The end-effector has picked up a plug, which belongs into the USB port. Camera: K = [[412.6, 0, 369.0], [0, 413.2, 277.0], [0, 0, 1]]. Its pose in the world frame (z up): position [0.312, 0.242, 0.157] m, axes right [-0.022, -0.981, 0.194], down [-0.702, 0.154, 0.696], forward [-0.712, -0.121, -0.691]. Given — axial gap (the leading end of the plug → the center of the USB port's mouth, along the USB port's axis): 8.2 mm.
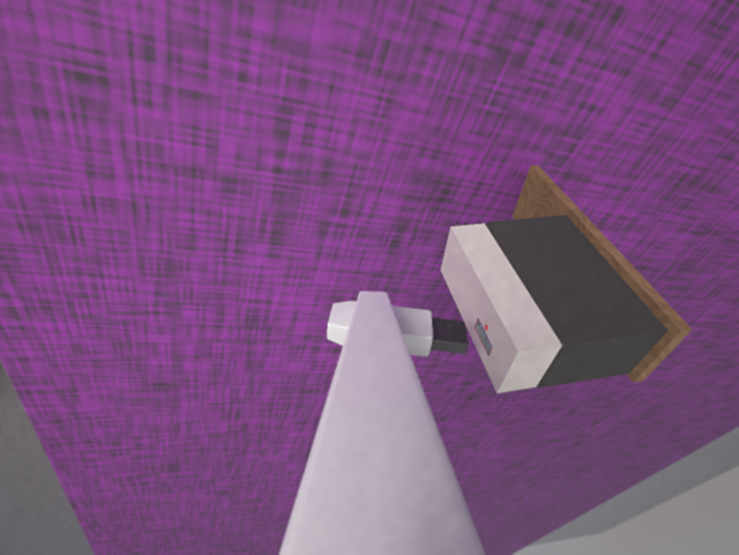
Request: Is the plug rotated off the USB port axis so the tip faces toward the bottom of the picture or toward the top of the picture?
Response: Down

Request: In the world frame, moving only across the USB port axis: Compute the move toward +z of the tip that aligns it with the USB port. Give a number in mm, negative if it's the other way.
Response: -1.8

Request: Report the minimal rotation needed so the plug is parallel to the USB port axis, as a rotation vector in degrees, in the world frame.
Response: [17, -1, 1]
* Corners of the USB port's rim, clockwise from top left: (478, 318), (492, 346), (488, 355), (475, 327)

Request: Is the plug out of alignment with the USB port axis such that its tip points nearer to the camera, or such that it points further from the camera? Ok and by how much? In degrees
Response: Nearer, 9°

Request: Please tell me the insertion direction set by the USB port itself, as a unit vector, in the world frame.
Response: [-0.07, -1.00, 0.00]
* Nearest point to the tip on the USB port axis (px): (461, 339)
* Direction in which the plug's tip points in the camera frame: [0.99, 0.12, -0.02]

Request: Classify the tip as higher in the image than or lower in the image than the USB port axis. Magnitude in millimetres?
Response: Higher, 0.6 mm
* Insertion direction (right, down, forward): [0.98, -0.10, 0.17]

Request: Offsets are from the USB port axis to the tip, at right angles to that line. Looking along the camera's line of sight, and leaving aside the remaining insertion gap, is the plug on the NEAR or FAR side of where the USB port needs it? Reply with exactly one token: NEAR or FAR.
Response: NEAR
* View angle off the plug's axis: 77°

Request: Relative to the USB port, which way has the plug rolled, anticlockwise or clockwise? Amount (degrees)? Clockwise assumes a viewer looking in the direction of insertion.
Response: Anticlockwise, 11°
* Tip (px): (465, 337)
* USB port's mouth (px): (483, 336)
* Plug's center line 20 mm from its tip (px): (406, 330)
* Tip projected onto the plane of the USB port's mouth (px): (488, 334)
